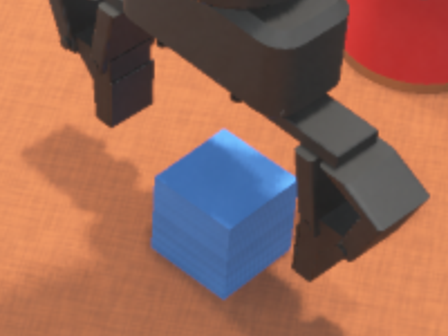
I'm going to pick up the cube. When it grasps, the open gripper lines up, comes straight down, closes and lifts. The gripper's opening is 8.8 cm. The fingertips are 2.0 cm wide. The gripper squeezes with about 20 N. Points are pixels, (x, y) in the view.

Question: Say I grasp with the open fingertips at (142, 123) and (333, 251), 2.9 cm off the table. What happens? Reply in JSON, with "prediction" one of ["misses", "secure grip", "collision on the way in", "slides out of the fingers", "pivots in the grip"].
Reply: {"prediction": "secure grip"}
